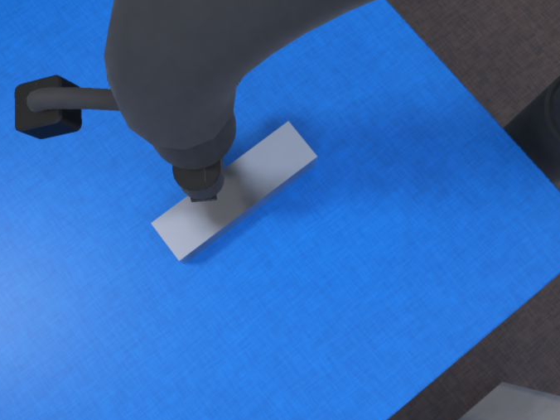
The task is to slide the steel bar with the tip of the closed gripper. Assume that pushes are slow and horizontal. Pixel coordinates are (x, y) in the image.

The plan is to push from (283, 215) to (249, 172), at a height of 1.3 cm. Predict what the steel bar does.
It slides, and turns counterclockwise by about 25° (seen from above).
